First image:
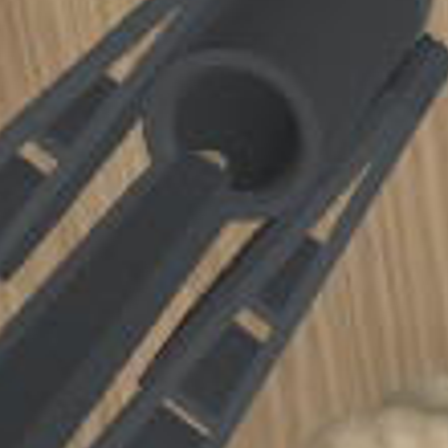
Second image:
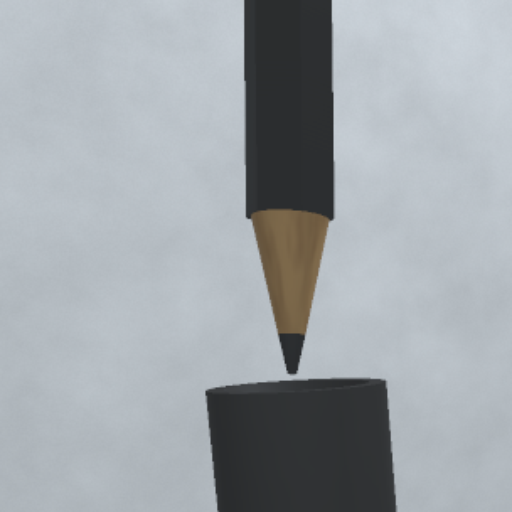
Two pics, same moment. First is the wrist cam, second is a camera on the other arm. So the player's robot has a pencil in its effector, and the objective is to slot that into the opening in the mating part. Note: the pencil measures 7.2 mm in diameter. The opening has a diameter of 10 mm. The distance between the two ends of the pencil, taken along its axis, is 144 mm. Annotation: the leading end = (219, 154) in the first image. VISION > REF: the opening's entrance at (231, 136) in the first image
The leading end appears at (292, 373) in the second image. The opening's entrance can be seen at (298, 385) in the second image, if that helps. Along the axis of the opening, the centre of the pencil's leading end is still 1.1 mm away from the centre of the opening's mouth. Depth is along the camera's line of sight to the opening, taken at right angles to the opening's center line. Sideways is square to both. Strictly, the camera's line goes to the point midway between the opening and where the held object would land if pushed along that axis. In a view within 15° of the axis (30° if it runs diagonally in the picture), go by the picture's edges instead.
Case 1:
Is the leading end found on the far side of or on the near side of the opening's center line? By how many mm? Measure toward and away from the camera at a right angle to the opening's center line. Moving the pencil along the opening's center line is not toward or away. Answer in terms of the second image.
near side, 1.3 mm
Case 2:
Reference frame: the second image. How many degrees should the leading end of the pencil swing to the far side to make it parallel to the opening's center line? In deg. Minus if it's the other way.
9.7
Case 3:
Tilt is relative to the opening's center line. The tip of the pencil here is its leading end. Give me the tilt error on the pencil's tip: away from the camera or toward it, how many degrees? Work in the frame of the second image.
Toward the camera, 9.7°
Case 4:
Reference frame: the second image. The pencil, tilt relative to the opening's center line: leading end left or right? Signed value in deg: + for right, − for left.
-4.2
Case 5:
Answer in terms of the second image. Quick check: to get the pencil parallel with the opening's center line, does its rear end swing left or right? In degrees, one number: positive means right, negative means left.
-4.2
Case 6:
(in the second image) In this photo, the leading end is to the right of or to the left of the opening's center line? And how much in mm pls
left, 0.4 mm
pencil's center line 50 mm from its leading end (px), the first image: (75, 333)
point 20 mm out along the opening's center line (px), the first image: (152, 233)
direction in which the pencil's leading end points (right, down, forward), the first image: [0.01, -0.29, 0.96]
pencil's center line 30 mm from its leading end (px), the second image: (288, 24)
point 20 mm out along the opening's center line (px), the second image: (276, 146)
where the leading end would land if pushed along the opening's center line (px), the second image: (293, 386)
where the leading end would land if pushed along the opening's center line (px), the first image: (223, 149)
